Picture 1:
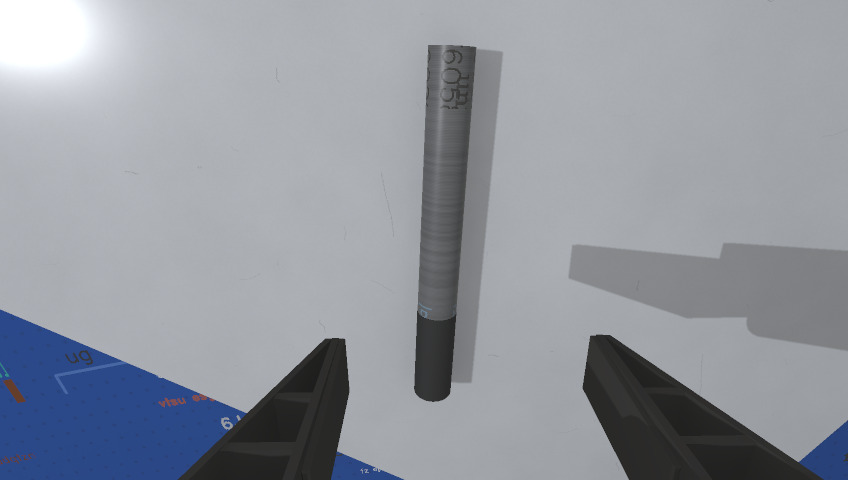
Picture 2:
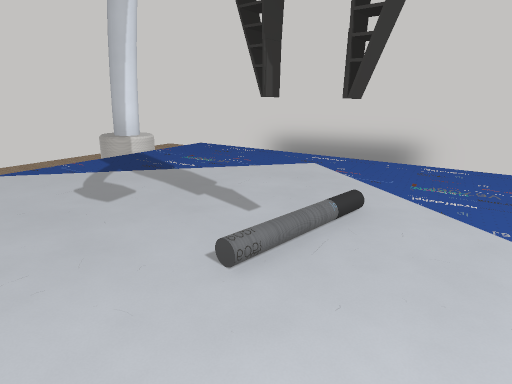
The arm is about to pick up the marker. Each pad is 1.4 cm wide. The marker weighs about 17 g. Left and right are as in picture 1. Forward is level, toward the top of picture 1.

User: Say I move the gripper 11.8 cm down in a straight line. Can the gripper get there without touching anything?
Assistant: No
